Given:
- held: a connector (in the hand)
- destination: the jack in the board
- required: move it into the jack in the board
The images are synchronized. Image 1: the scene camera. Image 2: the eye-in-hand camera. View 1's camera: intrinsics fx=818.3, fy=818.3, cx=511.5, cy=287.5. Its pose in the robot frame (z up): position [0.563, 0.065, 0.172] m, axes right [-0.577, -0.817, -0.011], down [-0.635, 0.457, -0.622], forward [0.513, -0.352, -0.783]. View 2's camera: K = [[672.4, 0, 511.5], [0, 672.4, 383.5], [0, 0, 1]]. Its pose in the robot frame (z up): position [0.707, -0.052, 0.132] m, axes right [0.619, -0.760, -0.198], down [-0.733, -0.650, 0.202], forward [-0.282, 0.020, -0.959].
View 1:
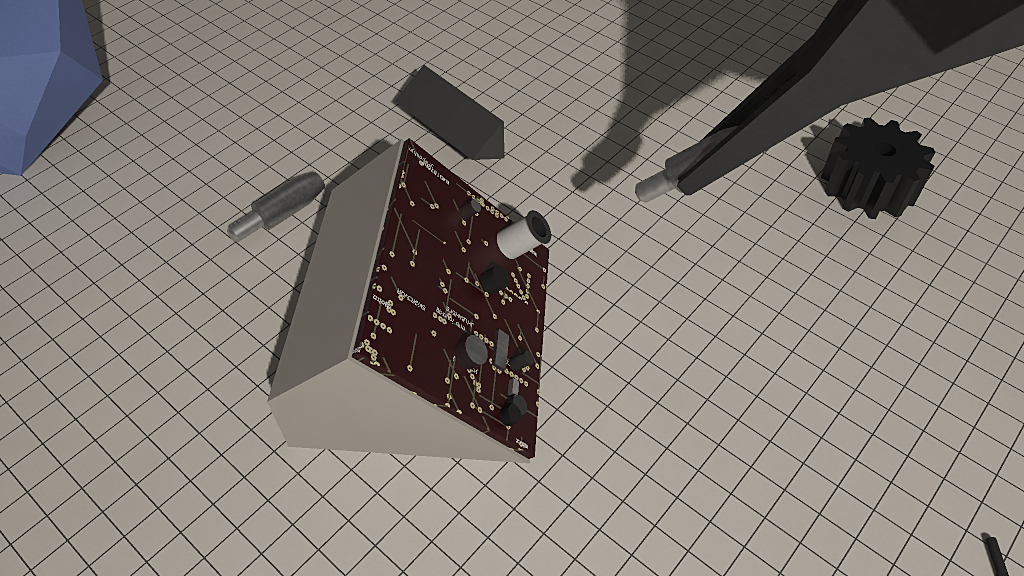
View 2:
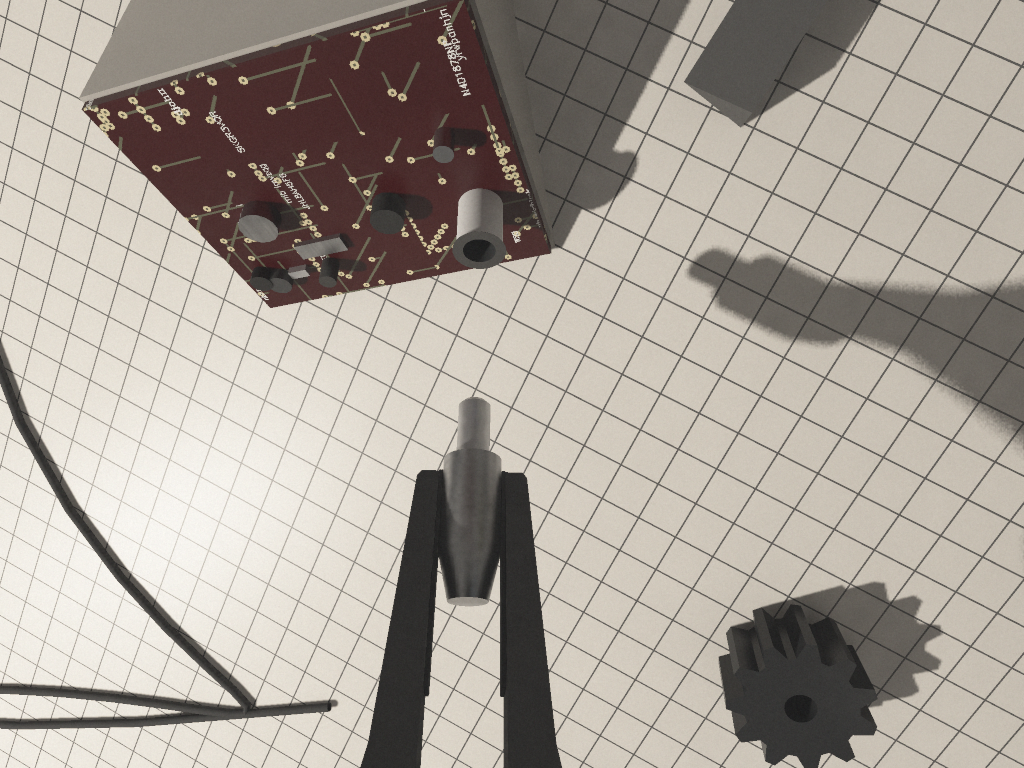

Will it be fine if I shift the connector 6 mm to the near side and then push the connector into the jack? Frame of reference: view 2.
Yes. It's already straight, so go ahead.
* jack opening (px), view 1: (539, 227)
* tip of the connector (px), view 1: (639, 194)
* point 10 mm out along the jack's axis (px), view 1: (566, 211)
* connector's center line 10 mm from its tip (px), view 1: (672, 177)
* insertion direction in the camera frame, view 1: [-0.73, 0.38, 0.57]
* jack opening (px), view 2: (479, 250)
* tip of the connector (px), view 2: (474, 402)
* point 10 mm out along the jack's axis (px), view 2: (478, 291)
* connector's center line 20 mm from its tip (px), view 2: (470, 512)
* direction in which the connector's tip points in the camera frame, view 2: [0.00, -0.86, 0.50]
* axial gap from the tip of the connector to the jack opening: 30 mm
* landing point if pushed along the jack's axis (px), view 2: (478, 270)
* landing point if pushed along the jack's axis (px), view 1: (551, 242)
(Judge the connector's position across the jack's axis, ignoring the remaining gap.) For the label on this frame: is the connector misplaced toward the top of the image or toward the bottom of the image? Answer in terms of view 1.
Bottom
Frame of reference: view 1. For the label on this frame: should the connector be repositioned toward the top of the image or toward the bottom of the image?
Top
